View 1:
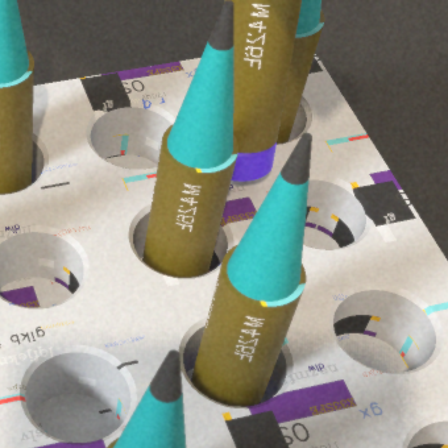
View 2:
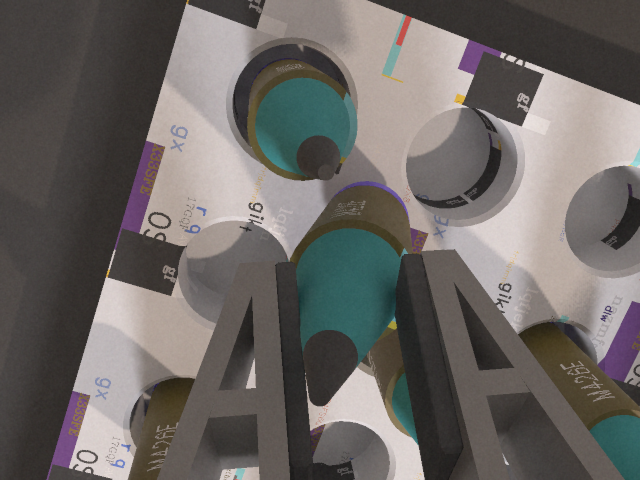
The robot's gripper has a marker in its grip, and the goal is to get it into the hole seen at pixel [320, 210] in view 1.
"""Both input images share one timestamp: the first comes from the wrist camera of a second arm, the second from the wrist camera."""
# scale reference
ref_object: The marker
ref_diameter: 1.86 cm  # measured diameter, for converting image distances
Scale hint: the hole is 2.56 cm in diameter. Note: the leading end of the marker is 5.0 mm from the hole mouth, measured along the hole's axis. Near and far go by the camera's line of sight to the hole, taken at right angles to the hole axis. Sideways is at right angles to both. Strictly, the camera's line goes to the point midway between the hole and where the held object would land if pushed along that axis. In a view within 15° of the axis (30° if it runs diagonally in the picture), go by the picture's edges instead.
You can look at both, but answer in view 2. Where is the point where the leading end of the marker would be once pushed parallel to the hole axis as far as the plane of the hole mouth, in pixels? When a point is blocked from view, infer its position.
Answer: (363, 217)

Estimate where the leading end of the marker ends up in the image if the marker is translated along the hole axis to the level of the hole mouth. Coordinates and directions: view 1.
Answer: (235, 177)

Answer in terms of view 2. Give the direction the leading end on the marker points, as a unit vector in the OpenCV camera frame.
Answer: [0.11, -0.18, 0.98]

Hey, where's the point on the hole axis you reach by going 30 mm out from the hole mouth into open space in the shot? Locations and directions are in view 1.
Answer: (349, 130)

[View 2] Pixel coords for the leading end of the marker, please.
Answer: (366, 223)

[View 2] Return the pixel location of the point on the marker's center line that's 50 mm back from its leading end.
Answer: (352, 274)

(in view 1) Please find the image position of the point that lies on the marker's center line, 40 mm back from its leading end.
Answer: (258, 30)

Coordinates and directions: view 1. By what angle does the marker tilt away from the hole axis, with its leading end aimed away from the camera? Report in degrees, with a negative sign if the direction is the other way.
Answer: -11

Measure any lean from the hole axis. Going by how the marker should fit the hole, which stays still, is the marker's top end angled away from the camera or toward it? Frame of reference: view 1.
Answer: The top end is angled 11 degrees away from the camera.

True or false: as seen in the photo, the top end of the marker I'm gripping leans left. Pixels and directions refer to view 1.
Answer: True

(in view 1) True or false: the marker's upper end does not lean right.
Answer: true

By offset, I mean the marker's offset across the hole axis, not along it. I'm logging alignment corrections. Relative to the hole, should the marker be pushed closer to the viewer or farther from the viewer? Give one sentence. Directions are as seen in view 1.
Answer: It should be pushed closer to the viewer.

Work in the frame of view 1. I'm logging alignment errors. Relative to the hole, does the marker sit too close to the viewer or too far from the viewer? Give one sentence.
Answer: It sits too far from the viewer.

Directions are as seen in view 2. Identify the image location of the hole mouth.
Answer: (463, 165)

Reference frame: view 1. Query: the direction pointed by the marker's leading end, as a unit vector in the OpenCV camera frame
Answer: [0.02, 0.75, 0.67]

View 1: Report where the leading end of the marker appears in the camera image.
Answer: (238, 164)

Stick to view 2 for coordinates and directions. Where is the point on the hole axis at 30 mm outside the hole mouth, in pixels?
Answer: (509, 195)

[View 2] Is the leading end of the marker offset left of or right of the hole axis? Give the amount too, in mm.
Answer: left, 22.4 mm
